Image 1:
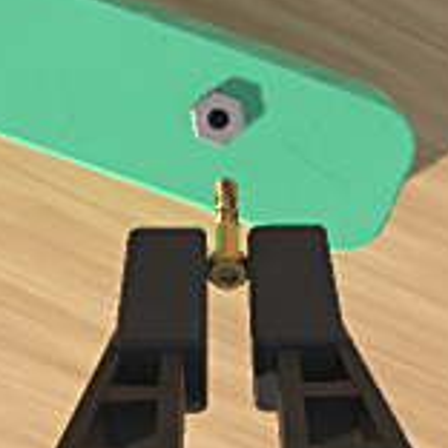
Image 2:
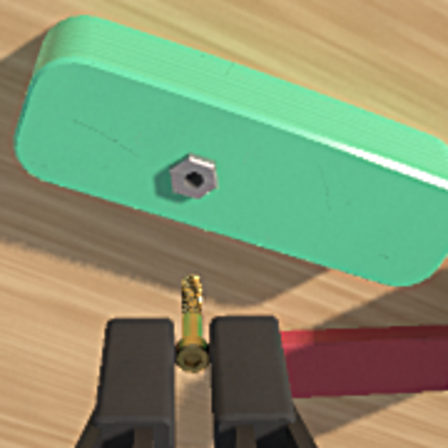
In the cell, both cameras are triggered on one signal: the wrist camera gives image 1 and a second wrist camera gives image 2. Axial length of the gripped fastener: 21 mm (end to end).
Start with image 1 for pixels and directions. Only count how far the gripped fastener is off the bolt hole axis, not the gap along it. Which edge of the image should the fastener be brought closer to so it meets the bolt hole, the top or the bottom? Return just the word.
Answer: top
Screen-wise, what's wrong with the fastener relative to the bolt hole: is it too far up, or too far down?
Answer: It's too far down on the screen.
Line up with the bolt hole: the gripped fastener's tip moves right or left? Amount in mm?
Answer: left, 0.4 mm
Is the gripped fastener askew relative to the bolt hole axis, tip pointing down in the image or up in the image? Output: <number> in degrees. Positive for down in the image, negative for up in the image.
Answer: -13
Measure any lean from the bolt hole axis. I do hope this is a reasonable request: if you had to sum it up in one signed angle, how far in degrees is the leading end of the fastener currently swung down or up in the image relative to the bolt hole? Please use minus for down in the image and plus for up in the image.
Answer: +13°
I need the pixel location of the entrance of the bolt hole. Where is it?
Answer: [218, 119]
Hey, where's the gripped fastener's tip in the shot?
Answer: [226, 187]
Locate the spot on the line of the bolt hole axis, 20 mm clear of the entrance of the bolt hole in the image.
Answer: [221, 149]
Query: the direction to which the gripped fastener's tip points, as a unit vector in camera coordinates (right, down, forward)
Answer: [0.01, -0.46, 0.89]
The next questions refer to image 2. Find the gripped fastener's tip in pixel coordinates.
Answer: [191, 282]
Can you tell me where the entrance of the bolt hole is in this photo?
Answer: [193, 180]
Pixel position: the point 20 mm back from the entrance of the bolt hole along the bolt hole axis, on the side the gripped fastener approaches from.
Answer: [193, 253]
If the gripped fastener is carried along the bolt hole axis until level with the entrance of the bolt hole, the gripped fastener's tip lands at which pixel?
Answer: [191, 167]
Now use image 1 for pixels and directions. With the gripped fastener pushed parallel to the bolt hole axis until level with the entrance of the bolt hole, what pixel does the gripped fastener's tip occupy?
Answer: [220, 135]
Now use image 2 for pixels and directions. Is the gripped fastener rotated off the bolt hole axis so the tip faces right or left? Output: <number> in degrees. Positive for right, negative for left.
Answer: -1
